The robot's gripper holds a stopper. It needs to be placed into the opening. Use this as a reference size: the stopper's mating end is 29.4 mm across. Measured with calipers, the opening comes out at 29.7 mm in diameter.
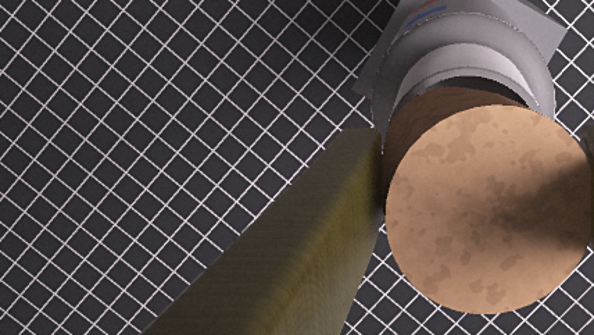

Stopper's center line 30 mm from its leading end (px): (485, 200)

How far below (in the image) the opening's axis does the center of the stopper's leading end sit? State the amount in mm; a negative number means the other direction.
-2.2

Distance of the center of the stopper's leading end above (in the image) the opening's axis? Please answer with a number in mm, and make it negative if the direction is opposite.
2.2
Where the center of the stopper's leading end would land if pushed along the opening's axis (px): (449, 138)
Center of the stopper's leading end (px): (449, 151)
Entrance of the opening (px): (467, 149)

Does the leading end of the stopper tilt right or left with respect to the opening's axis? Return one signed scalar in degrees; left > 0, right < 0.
10
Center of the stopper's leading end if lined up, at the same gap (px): (468, 163)

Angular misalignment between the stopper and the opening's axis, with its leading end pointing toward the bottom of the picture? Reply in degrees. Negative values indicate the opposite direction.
1

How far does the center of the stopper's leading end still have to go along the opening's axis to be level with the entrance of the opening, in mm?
Hard to tell when looking along the axis: probably 0 to 17 mm. A side view would help.
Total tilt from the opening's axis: 10 deg
